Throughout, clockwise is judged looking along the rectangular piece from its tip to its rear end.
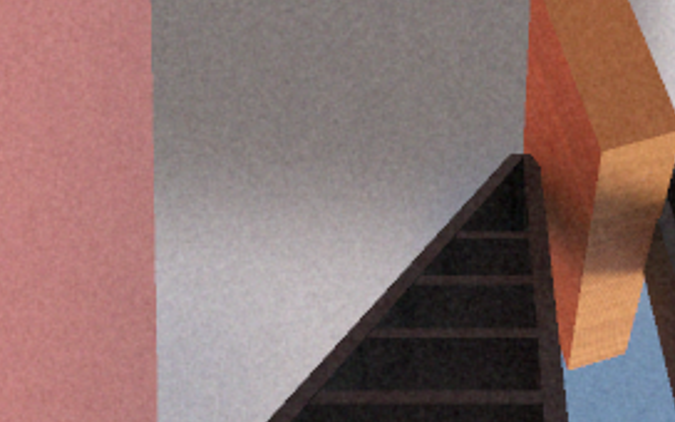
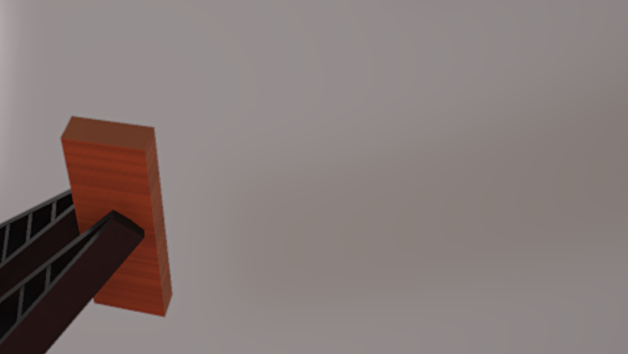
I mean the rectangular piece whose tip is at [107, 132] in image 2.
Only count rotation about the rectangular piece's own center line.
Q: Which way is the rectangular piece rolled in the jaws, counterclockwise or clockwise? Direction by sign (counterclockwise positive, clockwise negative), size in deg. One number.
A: -17
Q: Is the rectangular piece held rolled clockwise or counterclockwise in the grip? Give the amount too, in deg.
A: clockwise, 17°
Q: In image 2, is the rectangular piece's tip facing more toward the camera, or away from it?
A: toward
